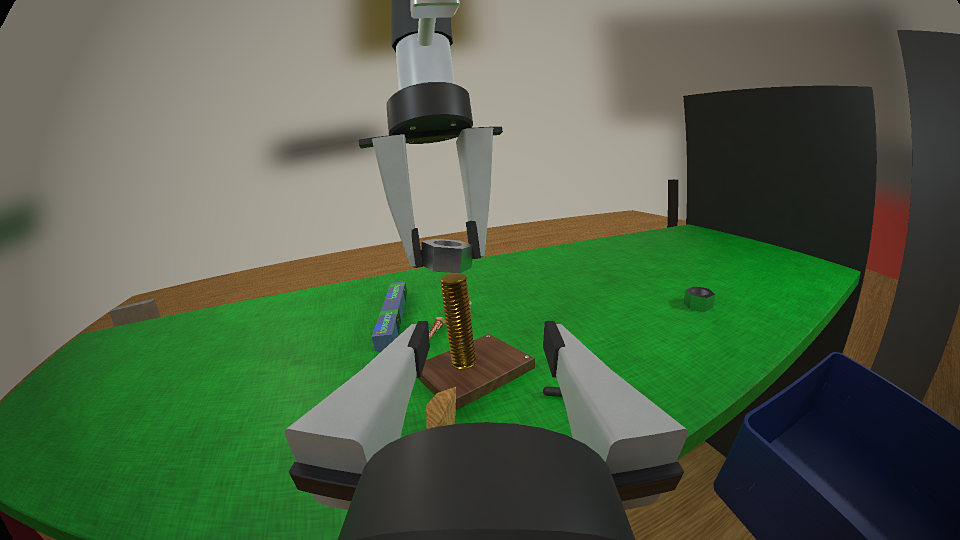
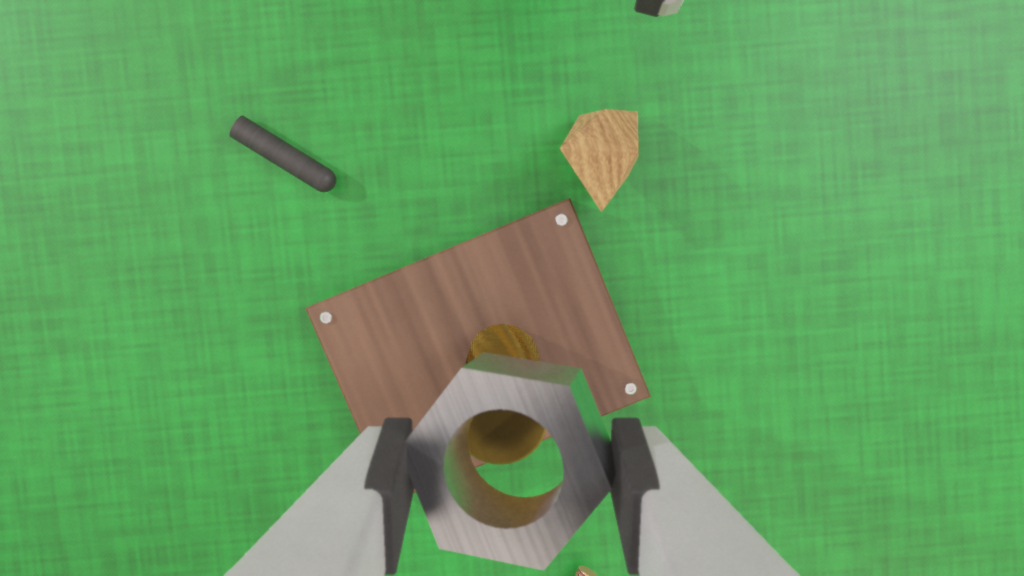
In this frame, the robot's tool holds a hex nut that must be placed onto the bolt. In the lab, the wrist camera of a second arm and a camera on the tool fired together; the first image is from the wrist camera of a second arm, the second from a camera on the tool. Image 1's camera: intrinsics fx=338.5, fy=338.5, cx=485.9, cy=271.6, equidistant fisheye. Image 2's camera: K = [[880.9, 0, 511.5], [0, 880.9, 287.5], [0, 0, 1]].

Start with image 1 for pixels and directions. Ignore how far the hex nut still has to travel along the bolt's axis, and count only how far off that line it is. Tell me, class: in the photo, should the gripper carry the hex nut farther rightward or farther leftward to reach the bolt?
It should carry it farther rightward.
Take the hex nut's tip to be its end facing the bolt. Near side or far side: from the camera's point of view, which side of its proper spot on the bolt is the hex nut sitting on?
Far side
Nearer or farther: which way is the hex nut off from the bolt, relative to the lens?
Farther
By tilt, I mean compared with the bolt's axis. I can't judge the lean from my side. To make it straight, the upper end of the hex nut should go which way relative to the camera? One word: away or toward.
toward
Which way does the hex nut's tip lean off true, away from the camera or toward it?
Toward
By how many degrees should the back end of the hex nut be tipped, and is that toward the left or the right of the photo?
11°, toward the left.
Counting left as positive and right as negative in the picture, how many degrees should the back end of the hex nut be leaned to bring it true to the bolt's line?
11°
